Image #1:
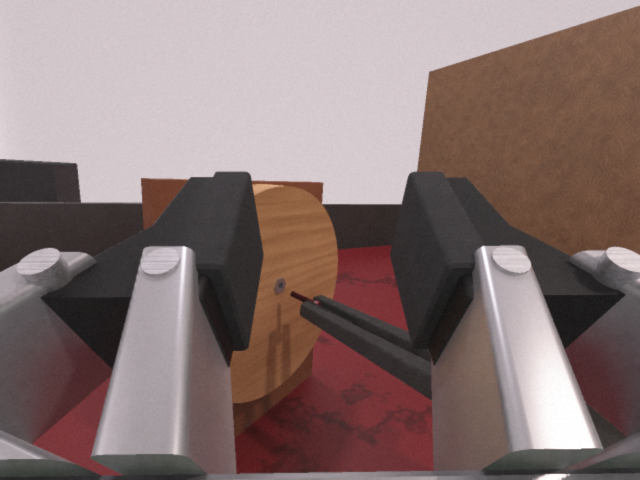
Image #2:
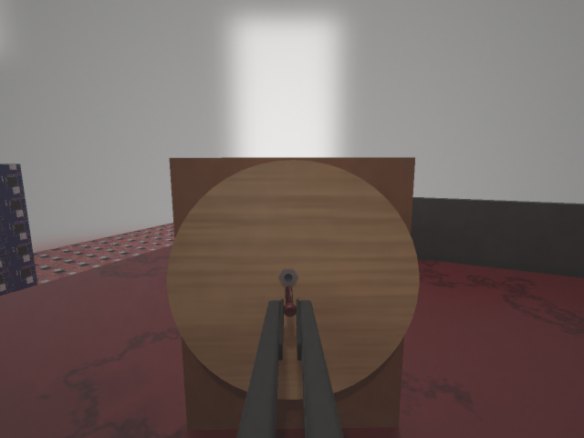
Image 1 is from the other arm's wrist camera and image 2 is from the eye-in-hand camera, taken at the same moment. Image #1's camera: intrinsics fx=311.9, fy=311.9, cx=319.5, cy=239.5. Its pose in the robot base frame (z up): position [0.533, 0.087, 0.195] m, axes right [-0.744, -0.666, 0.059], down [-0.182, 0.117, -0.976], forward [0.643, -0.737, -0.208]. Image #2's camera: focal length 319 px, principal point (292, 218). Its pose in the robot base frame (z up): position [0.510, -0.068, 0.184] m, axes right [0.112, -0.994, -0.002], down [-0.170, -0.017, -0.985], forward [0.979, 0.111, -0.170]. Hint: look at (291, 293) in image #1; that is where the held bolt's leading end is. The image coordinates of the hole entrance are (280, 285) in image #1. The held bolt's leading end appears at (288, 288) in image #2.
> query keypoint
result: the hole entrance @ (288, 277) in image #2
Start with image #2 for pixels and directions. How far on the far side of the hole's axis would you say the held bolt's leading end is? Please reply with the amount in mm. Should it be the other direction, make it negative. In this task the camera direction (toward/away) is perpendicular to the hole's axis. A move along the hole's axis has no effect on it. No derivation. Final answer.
+2.6

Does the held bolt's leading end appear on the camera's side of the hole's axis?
No

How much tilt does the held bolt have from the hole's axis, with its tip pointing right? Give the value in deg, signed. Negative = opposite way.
-2

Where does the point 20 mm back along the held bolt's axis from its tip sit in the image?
(289, 310)

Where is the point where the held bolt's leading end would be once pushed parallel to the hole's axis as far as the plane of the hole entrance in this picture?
(288, 282)

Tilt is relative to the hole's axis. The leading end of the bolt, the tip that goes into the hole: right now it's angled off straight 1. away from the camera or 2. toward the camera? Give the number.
2

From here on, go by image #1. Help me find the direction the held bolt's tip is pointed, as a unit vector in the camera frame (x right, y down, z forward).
[-0.82, -0.31, 0.48]

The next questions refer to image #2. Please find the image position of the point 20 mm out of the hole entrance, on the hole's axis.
(288, 291)

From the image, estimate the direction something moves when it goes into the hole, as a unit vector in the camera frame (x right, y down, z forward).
[-0.01, -0.17, 0.99]

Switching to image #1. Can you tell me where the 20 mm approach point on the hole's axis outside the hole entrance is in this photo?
(304, 293)

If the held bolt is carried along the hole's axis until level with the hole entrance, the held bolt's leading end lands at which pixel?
(280, 289)
